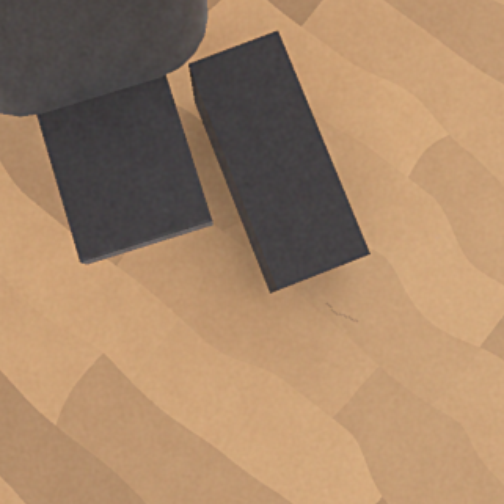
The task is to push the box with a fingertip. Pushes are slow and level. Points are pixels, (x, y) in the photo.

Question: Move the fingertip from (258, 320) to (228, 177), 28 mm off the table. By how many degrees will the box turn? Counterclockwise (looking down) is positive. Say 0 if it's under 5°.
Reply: 0
